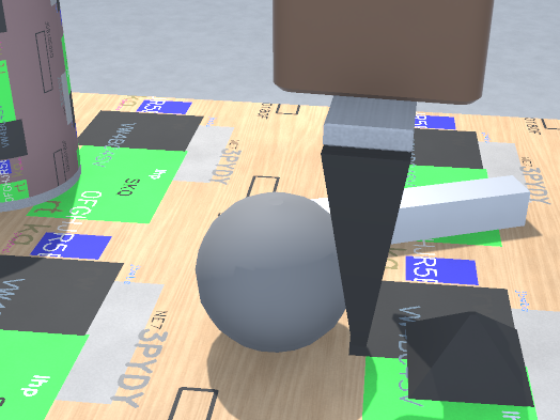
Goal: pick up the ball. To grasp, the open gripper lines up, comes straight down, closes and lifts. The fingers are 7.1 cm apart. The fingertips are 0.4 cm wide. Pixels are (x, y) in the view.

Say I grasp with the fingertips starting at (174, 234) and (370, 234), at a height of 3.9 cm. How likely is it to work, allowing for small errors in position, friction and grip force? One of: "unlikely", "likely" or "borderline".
borderline
